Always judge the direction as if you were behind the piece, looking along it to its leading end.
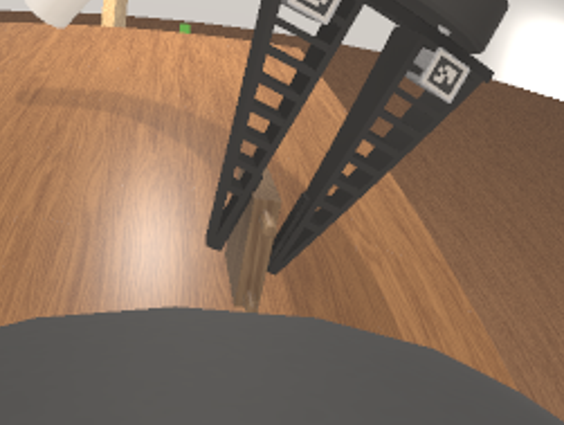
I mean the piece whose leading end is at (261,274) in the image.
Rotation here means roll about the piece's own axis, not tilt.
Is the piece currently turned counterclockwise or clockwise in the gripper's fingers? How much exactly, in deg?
Clockwise, 19 deg

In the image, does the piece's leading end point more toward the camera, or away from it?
Toward
